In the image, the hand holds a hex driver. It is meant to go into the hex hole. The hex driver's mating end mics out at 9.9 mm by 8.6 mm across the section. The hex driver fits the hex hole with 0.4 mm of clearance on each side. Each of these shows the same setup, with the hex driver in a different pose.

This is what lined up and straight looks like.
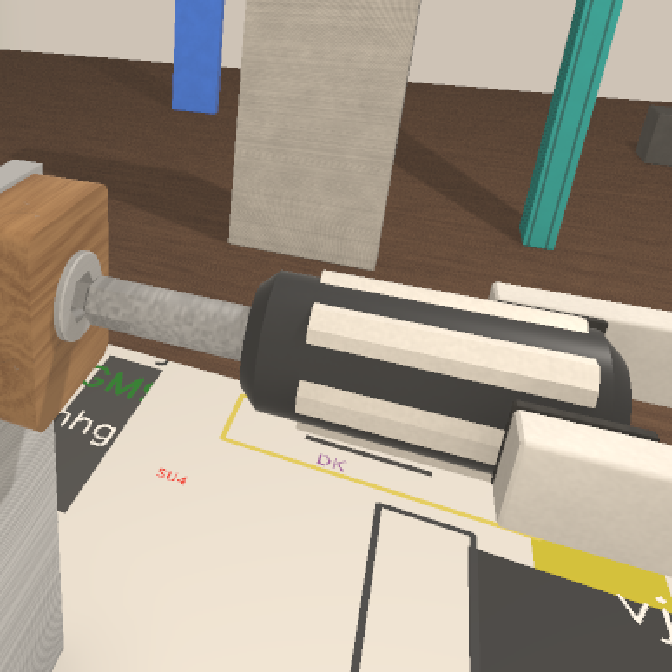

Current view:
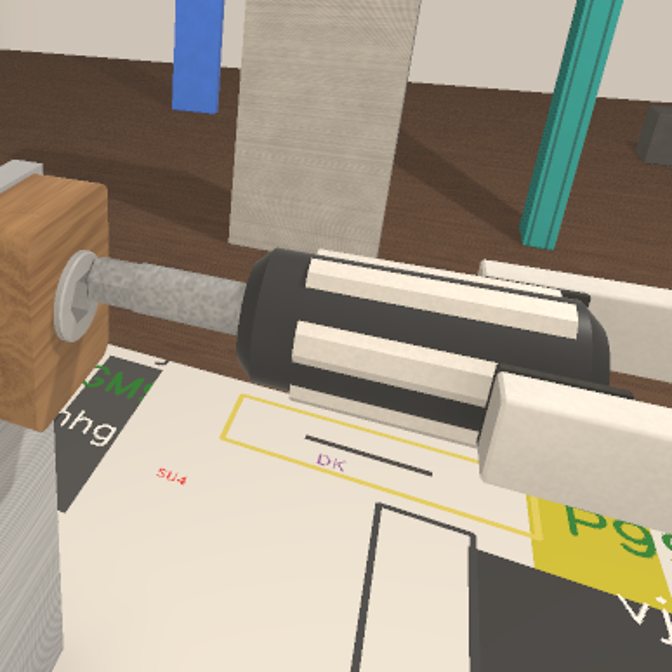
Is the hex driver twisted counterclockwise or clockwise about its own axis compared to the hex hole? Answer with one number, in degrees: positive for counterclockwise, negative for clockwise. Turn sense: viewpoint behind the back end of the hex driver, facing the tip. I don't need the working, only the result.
-23

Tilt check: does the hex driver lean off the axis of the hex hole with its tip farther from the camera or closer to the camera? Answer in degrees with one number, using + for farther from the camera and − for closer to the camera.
0

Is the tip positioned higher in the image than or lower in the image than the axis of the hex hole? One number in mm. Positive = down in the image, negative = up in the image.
-4.2

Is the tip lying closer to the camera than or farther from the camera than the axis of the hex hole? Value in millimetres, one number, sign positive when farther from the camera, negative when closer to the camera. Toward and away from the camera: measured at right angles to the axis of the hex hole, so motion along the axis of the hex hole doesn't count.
3.3

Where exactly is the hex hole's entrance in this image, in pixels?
(83, 296)

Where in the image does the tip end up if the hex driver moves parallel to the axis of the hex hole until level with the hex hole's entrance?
(93, 277)

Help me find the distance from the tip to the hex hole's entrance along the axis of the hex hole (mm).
0.1

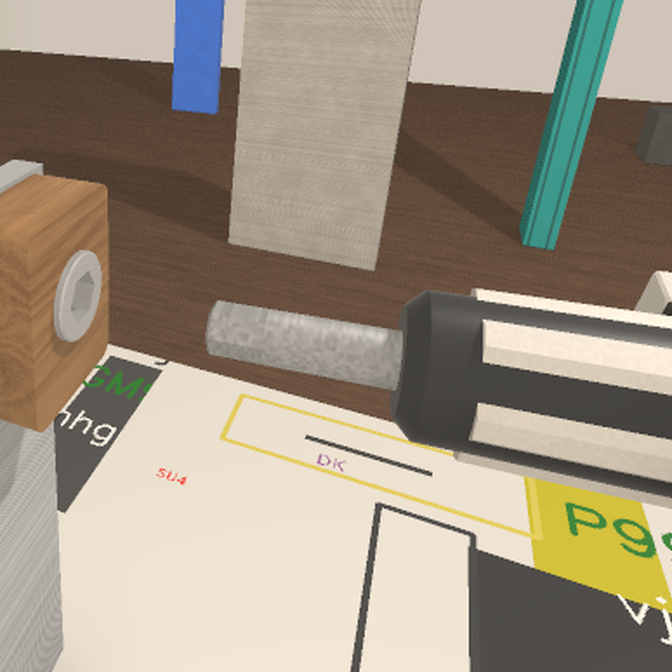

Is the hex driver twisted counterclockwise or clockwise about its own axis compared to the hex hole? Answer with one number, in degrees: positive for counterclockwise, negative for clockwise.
-6

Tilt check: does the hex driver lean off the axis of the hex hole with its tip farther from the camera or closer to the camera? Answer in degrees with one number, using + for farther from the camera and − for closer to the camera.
-3

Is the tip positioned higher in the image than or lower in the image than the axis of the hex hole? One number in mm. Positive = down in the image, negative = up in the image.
0.1

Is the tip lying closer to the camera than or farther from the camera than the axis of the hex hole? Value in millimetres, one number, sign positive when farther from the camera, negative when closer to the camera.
-0.1

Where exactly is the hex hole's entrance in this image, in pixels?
(83, 296)

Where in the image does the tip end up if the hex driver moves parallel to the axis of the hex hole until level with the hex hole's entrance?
(82, 297)

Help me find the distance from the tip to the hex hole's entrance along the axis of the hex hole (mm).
26.2

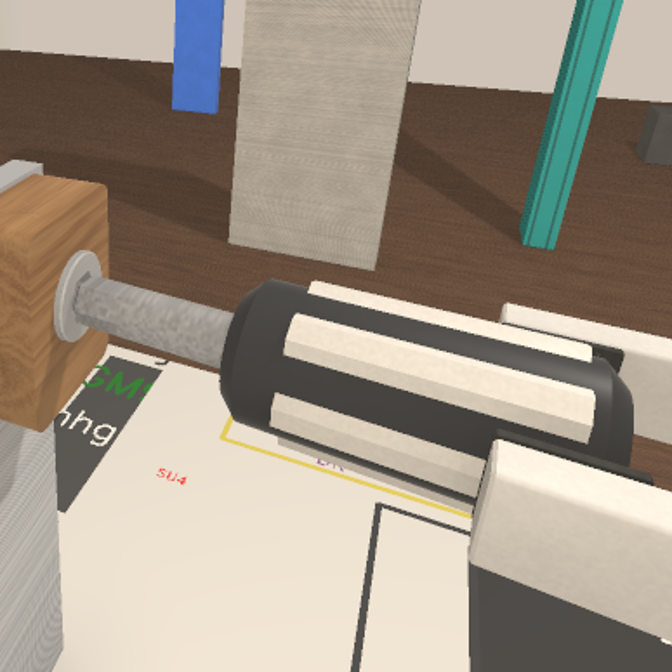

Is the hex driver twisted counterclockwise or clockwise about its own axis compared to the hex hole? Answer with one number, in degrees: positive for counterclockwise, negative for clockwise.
-1

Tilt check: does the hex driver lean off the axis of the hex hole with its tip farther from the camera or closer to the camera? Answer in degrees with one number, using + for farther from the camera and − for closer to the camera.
5

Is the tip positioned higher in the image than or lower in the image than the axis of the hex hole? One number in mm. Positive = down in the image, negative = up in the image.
0.3

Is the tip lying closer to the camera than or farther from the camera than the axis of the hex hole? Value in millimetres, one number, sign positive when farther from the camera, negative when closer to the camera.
-1.3

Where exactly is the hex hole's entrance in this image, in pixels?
(83, 296)

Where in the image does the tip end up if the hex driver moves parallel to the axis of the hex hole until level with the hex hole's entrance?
(80, 297)

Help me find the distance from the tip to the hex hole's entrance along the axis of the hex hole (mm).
1.0

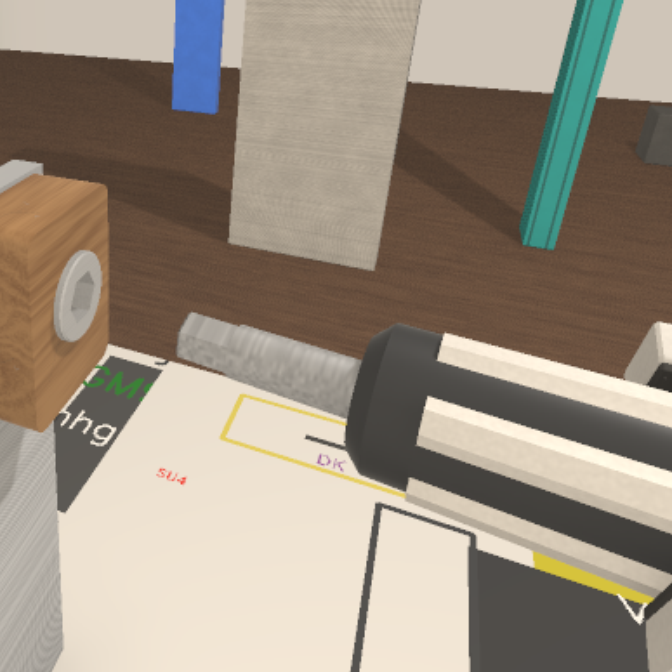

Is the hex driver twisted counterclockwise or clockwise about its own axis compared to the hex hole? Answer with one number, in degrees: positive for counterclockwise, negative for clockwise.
23

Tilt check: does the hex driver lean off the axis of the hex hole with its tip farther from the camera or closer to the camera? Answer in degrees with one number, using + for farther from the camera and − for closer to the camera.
7

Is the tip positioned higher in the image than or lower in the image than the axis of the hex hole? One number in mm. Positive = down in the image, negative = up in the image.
2.7

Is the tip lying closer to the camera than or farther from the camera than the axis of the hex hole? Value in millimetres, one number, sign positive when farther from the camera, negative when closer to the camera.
1.8

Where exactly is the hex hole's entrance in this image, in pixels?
(83, 296)

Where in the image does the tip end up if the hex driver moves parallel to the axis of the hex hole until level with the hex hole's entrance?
(83, 310)

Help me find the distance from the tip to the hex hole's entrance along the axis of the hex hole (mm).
21.5

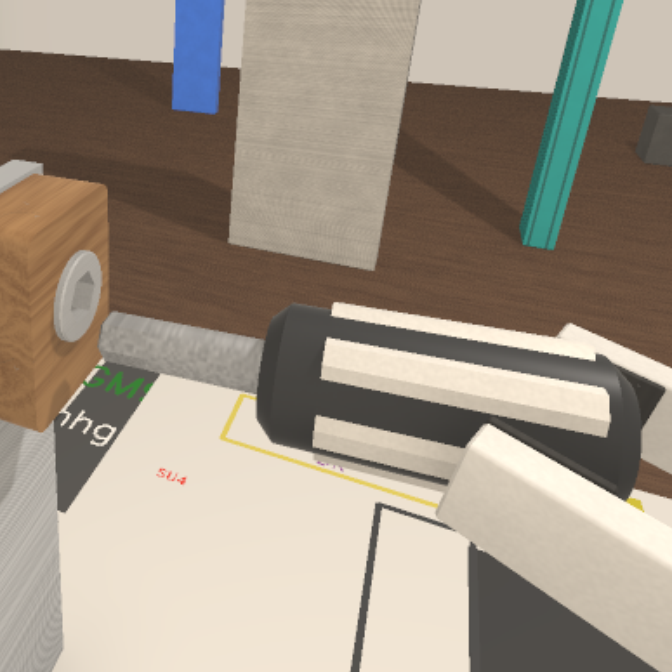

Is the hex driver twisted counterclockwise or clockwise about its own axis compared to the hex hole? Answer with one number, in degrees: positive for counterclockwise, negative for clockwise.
1

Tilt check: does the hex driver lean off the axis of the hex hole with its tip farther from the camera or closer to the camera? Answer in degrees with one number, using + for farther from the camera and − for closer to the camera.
0

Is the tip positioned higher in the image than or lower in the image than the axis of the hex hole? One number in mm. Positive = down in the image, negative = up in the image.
6.3

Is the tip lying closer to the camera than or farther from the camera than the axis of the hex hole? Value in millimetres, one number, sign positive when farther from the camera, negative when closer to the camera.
4.2

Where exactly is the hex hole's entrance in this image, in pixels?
(83, 296)

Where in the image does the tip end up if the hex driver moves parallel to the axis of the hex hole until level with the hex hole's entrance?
(83, 329)

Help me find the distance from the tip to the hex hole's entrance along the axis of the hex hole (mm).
5.0

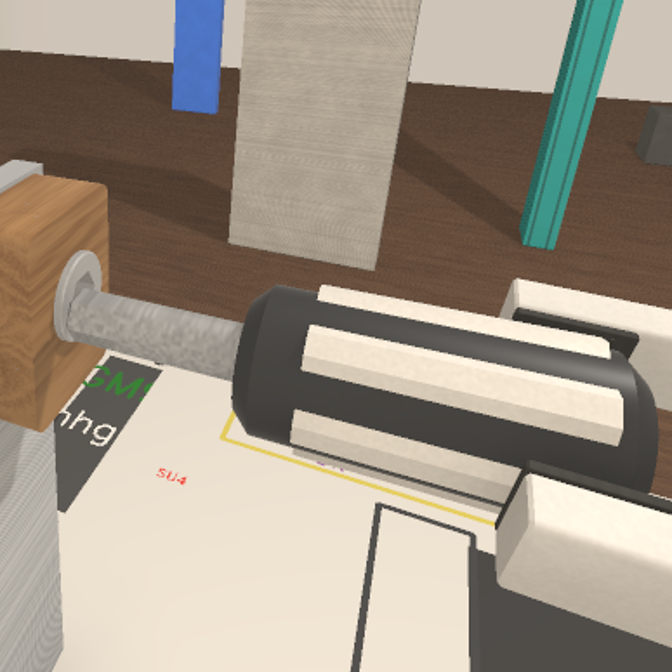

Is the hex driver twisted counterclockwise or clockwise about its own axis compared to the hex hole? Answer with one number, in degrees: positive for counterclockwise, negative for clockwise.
3

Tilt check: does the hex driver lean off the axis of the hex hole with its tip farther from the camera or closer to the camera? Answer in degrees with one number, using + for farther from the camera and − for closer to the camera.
0

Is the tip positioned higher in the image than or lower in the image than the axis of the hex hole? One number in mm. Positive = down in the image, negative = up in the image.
3.4

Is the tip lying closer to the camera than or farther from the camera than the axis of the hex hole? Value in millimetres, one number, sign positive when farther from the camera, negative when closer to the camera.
-7.8

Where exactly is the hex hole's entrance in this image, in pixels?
(83, 296)

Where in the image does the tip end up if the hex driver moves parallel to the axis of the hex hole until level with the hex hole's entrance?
(63, 310)

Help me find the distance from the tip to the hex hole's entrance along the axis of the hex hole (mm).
2.8
